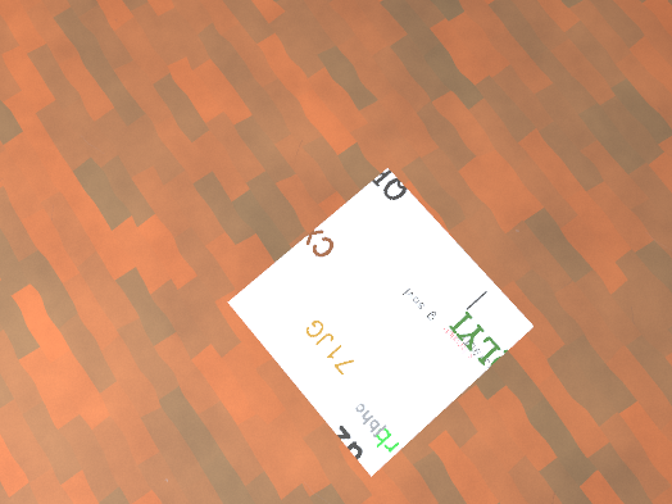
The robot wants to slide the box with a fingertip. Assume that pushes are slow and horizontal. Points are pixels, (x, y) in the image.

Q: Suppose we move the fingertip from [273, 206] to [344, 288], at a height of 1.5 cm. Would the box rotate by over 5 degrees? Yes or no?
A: No
